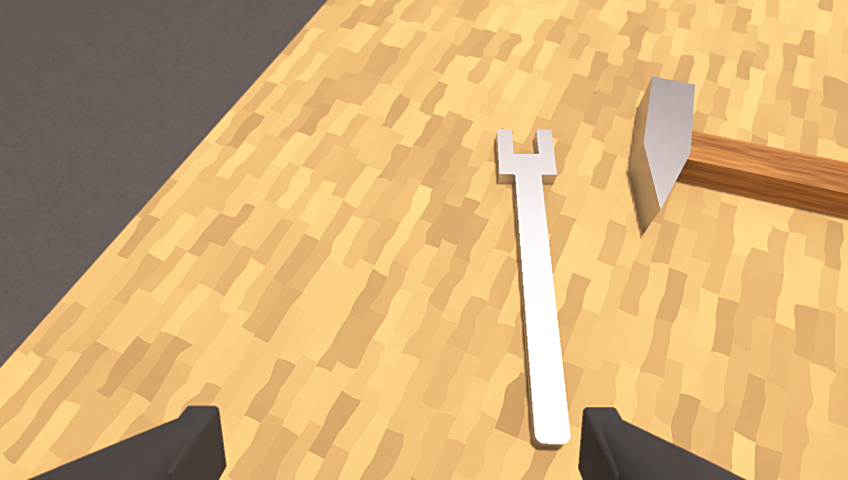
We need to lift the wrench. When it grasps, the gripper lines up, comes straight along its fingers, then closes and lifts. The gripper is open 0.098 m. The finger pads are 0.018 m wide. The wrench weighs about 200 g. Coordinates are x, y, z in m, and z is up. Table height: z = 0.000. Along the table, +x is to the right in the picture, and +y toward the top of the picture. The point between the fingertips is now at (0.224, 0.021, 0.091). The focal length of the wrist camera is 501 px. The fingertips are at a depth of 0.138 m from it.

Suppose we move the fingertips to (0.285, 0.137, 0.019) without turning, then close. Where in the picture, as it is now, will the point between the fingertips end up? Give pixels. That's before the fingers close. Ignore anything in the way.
(532, 218)

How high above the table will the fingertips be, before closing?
0.019 m

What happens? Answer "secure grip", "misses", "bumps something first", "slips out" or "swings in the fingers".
misses
